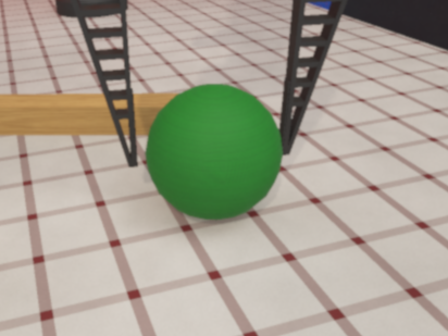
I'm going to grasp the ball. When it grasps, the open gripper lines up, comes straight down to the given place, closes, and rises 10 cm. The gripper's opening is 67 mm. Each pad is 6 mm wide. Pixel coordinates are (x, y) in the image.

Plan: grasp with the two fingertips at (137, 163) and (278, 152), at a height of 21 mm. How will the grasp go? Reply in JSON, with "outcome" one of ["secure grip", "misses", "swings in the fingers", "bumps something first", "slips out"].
{"outcome": "secure grip"}
